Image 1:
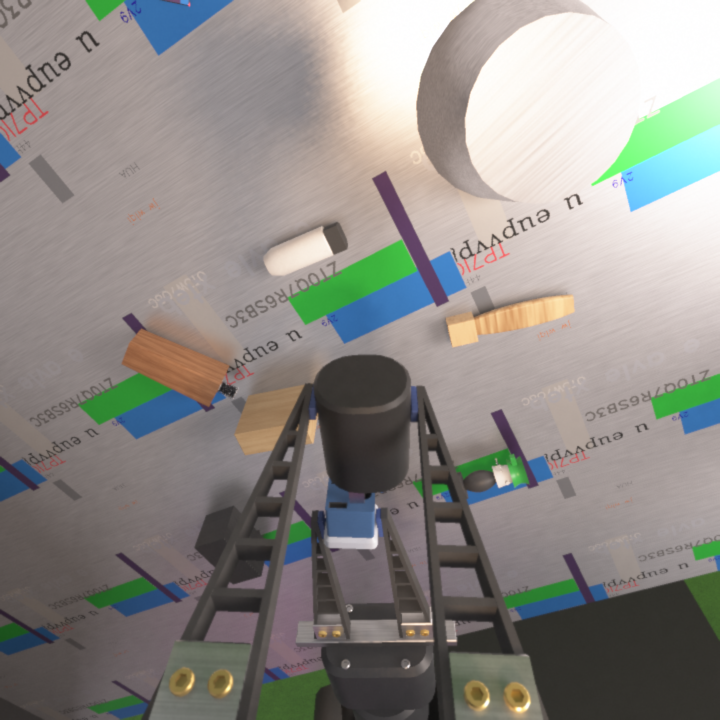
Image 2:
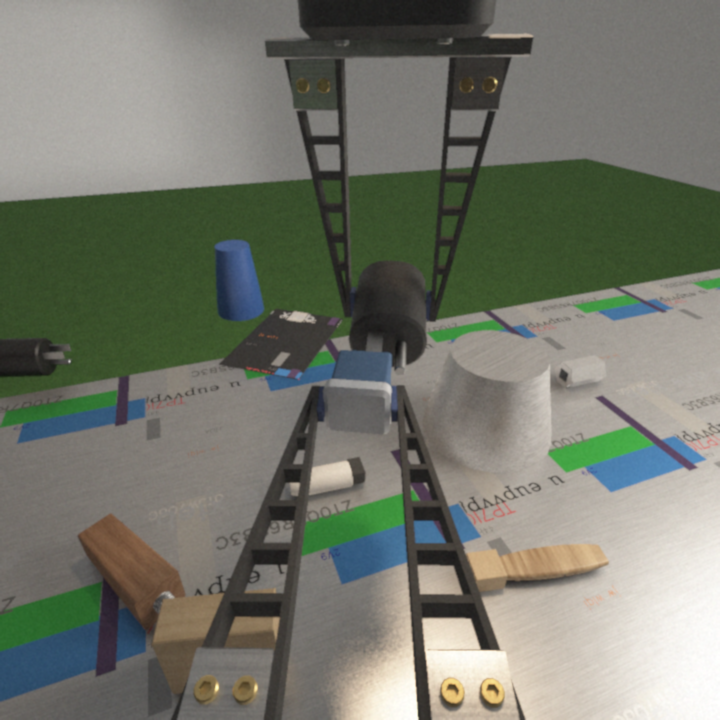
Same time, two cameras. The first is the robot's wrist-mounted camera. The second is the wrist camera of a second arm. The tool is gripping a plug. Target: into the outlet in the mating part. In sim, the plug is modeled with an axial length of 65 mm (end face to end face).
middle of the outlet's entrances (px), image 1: [350, 493]
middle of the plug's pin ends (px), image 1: [369, 489]
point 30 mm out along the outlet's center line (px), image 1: [349, 444]
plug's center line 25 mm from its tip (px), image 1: [366, 452]
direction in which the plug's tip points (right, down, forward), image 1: [0.05, 0.76, 0.65]
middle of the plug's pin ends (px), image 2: [385, 370]
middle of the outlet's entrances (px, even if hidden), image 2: [365, 370]
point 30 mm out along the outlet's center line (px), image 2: [373, 330]
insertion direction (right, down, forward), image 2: [-0.13, 0.59, -0.80]
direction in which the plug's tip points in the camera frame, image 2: [-0.09, 0.65, -0.76]
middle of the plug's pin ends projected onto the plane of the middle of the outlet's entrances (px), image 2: [384, 373]
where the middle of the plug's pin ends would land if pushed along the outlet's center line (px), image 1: [369, 492]
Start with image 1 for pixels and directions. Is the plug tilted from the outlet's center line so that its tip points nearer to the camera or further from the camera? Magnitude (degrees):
4° further
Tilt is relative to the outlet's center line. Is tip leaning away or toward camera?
away
